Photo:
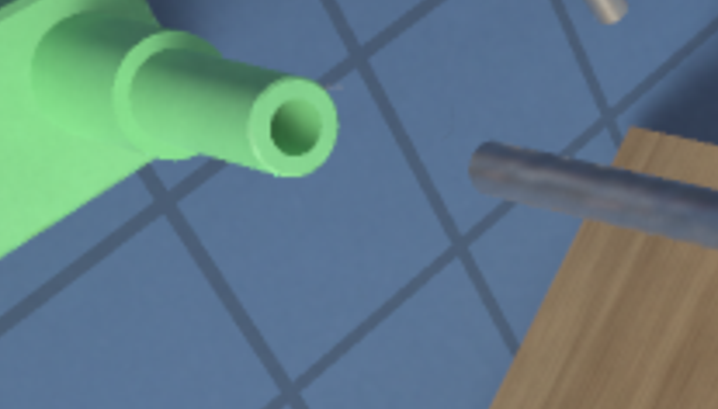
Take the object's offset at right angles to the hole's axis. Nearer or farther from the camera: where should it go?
nearer
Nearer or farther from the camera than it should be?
farther
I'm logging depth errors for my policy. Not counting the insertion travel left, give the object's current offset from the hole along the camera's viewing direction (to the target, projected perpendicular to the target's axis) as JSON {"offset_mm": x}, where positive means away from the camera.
{"offset_mm": 5.2}
